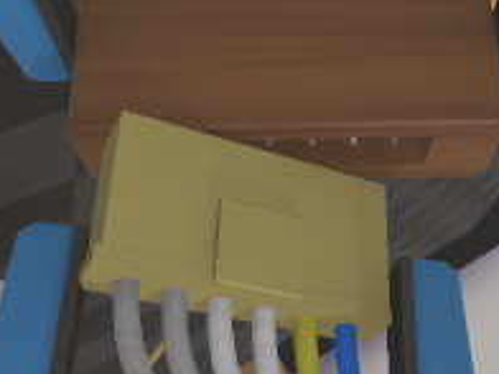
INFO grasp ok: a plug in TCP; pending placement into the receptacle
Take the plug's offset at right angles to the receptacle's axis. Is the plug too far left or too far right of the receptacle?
left
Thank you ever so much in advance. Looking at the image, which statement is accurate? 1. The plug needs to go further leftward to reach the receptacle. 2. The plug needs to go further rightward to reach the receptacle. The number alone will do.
2
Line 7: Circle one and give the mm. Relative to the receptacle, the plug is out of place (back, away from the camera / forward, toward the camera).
Forward, toward the camera, 1.6 mm
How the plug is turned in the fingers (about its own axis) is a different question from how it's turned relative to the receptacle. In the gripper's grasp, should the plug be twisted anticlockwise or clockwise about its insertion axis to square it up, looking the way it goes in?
Anticlockwise
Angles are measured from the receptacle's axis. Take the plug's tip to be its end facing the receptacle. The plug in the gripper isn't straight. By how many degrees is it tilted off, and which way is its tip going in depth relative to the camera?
7.2°, tip away from the camera
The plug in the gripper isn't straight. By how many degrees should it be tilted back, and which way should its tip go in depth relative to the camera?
7.2°, tip toward the camera
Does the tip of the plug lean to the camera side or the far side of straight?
It leans to the far side, by 7.2°.
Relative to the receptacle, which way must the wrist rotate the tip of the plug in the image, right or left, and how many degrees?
Left, 2.5 degrees
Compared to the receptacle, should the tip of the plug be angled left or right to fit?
Left.
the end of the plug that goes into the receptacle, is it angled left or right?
right
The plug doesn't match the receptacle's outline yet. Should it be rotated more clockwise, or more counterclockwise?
It should be rotated more counterclockwise.
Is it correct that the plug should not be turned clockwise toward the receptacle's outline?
Yes
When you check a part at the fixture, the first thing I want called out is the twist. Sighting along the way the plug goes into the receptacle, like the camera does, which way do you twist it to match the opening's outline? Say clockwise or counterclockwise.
counterclockwise
